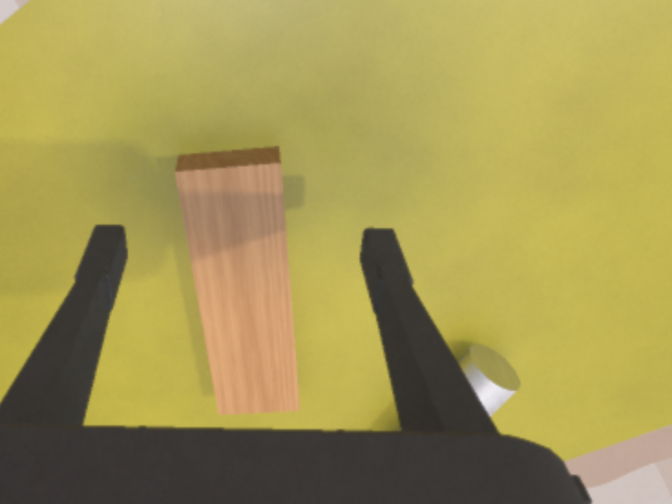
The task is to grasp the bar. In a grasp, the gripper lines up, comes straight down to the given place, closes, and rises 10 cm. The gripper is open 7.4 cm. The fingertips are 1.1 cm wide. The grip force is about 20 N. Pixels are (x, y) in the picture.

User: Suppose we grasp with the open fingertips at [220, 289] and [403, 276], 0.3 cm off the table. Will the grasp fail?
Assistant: Yes
